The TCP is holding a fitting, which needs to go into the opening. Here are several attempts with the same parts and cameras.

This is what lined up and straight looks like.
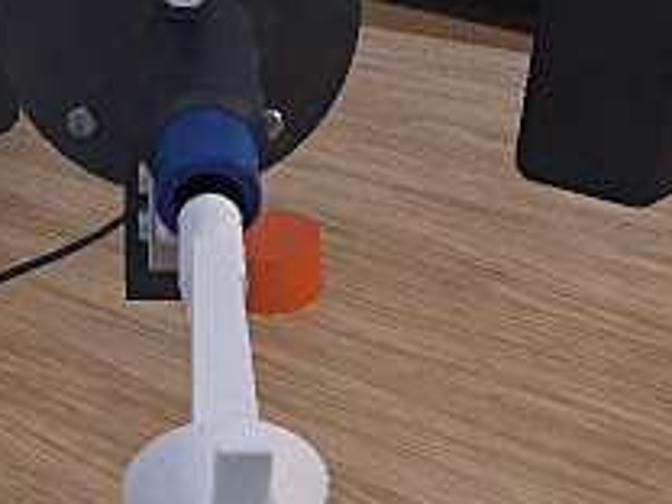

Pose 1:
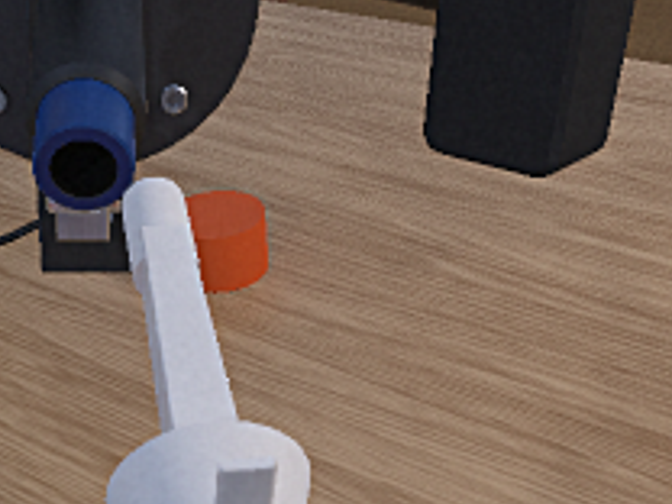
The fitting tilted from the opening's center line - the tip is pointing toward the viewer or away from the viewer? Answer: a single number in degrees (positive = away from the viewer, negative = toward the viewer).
-3
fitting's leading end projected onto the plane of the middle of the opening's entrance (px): x=150, y=144

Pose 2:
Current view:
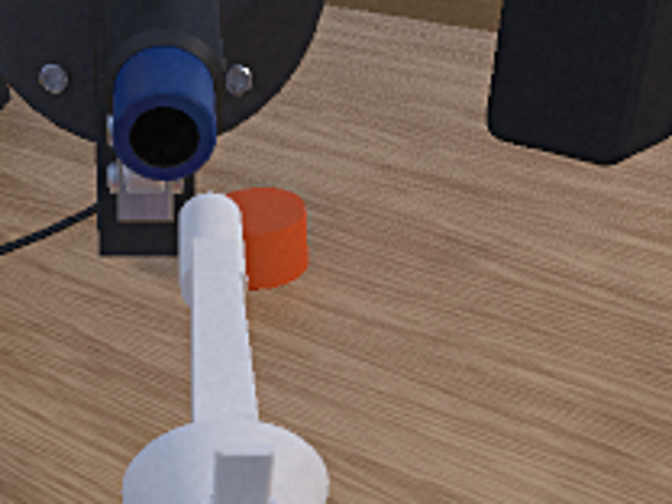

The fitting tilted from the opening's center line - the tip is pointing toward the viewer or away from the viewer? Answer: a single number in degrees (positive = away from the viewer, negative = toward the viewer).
0
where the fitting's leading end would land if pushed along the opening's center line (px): x=206, y=166

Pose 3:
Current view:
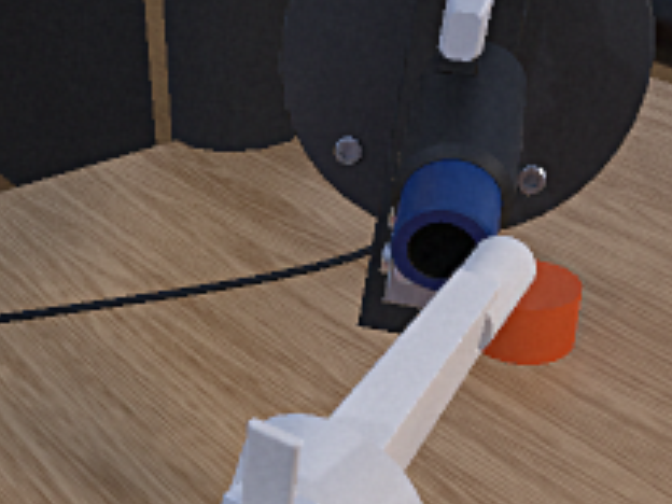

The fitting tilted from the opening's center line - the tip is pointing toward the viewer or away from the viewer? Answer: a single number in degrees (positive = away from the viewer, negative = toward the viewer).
1
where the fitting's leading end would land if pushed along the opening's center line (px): x=510, y=219

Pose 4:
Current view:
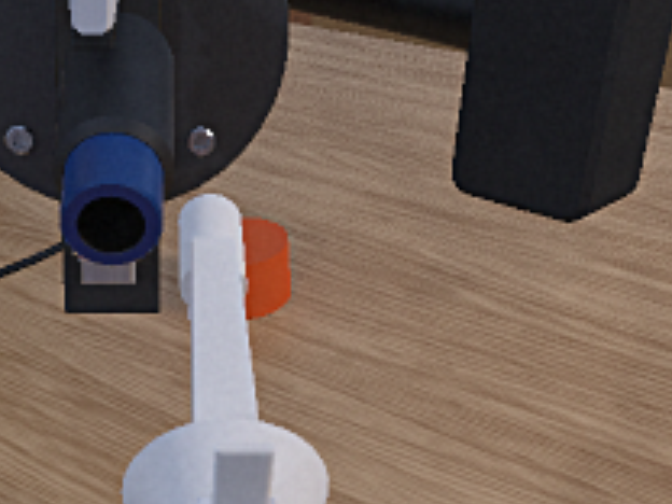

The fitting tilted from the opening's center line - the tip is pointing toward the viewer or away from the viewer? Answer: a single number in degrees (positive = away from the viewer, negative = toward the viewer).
0
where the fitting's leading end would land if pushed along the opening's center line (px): x=207, y=192

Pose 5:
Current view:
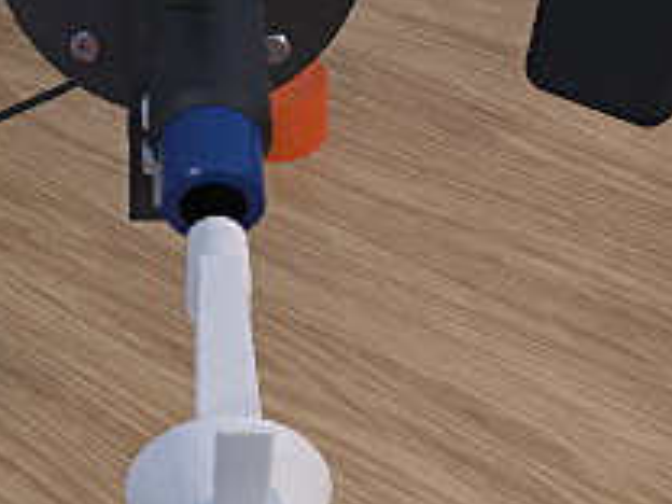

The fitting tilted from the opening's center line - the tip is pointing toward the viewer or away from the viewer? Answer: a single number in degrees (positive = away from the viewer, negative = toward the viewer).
15
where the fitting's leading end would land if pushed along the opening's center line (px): x=215, y=208

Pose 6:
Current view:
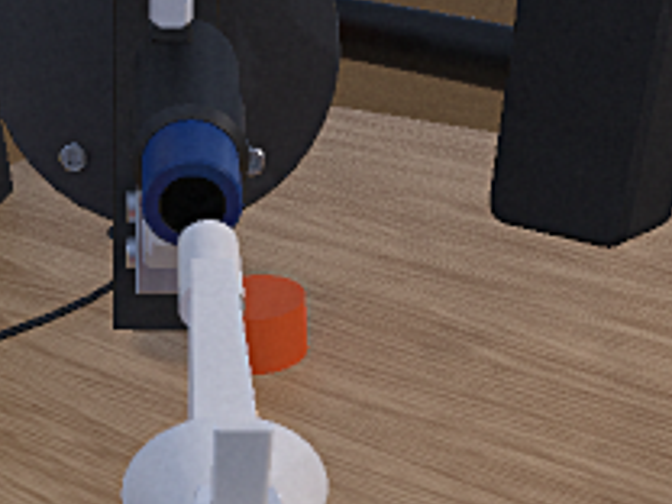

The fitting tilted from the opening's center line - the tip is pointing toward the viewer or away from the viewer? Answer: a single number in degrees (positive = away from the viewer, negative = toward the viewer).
0
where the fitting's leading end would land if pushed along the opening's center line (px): x=205, y=206

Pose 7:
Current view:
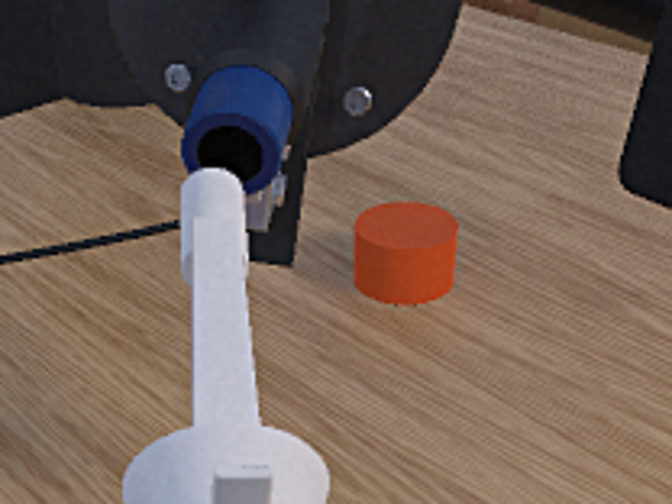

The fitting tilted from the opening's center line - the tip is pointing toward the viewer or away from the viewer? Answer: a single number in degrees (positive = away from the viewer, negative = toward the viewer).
-1
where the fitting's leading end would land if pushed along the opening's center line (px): x=230, y=131
